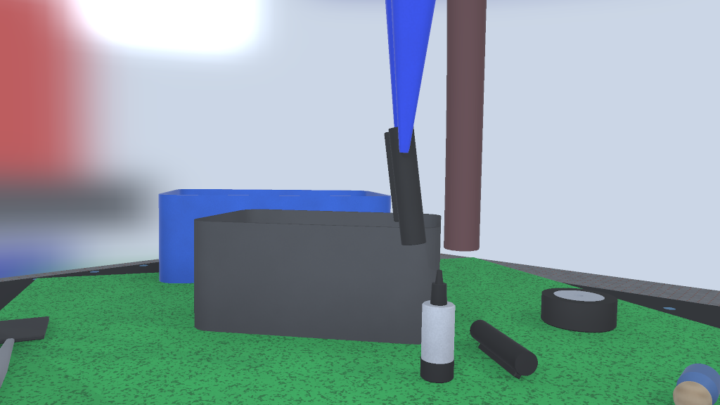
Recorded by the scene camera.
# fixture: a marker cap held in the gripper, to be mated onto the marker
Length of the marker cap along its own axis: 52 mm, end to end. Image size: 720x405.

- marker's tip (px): (439,270)
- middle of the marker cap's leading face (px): (413,243)
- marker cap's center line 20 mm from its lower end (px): (408,199)
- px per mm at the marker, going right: 2.2
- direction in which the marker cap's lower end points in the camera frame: [0.11, 0.99, 0.02]

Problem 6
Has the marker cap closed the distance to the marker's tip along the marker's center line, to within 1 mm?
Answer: no
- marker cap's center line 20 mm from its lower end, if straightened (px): (414,199)
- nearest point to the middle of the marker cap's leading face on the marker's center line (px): (440,243)
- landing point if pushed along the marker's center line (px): (413,270)

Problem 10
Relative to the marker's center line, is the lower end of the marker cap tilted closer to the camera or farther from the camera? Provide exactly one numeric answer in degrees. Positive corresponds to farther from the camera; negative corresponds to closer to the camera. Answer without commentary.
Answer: -1

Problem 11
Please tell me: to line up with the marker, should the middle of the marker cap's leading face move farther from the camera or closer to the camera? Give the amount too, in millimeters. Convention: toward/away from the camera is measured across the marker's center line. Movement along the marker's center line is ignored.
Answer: Unclear from this view: somewhere between 2.0 mm closer and 9.0 mm farther. A closer look or another angle would help.

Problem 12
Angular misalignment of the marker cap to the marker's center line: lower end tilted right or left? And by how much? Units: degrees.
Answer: 8° right

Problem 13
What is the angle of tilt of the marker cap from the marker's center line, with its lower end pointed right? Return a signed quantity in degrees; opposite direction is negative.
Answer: 8
